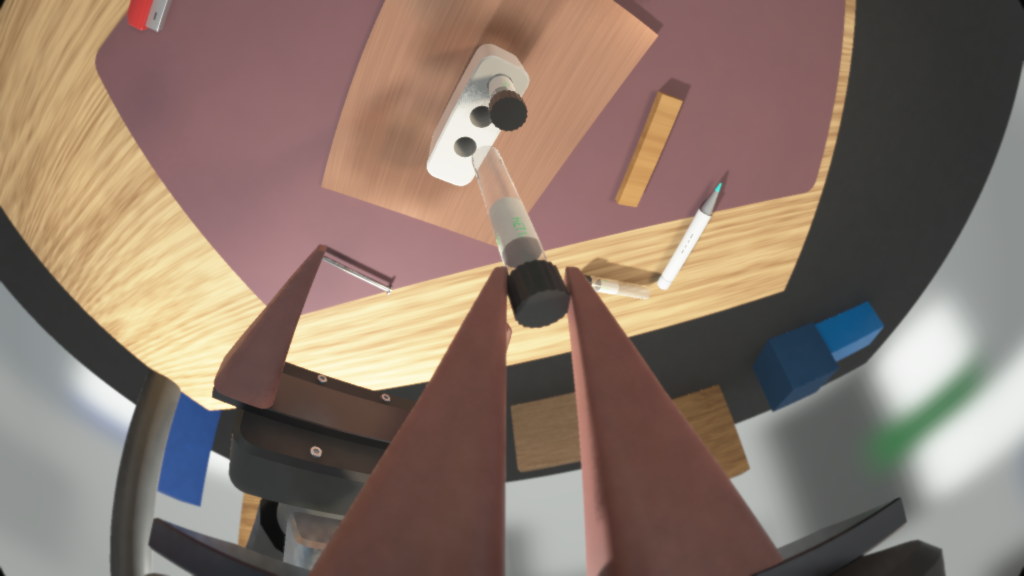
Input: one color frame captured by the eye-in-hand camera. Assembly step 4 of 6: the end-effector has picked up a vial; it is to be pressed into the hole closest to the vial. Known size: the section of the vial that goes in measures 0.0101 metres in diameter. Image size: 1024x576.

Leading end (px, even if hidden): (485, 157)
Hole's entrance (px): (481, 116)
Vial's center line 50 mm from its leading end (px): (520, 249)
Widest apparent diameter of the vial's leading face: 26 px
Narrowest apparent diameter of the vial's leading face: 22 px
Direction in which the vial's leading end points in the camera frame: [-0.23, -0.72, 0.65]
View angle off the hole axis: 19.9°
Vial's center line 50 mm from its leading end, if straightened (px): (494, 249)
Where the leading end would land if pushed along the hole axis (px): (481, 119)
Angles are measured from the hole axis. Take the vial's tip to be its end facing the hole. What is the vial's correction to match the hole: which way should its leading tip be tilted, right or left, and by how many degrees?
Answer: Right, 7.4 degrees
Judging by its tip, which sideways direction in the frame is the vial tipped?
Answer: Left
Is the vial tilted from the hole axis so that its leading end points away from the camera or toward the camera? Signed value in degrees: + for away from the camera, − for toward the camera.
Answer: -1.4
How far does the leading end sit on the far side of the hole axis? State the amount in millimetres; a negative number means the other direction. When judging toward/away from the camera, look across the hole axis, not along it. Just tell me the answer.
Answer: 1
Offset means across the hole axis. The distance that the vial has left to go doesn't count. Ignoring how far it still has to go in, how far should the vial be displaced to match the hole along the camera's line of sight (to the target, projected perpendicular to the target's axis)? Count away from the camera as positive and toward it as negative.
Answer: -1 mm
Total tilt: 7.6°
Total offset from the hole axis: 1 mm
